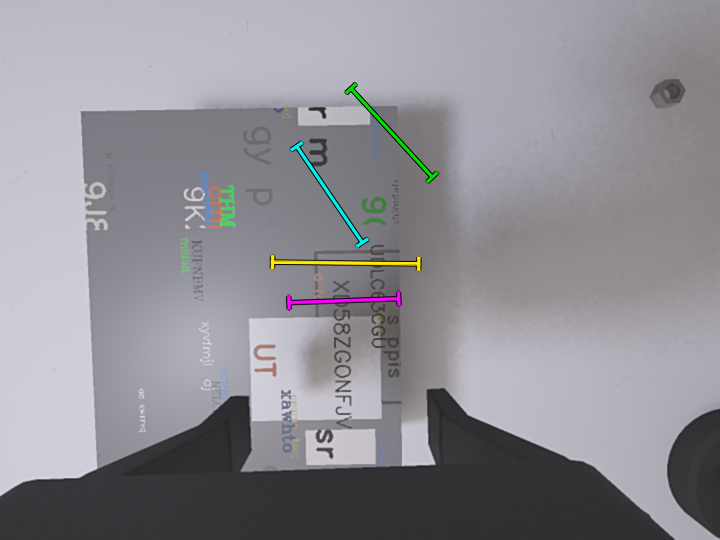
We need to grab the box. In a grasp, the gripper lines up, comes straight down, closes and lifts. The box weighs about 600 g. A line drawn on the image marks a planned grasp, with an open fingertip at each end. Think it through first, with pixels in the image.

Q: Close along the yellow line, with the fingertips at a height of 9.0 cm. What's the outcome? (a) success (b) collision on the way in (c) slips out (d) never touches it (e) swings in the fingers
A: Open fingertips: (272, 262) and (418, 263)
Way in: clear.
Between the pads: nothing. They close 1.0 cm short of it.
Answer: d
